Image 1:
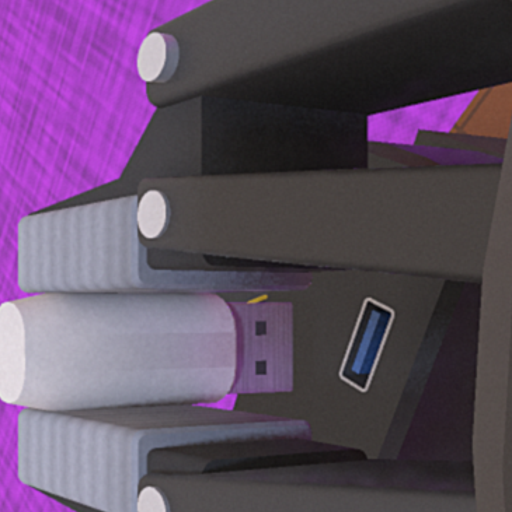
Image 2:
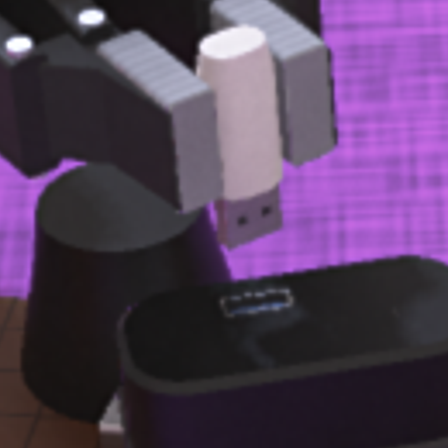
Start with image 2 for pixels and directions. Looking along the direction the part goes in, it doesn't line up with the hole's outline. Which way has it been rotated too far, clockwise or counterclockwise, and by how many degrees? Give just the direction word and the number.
counterclockwise 23.5
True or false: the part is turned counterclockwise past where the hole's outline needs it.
True
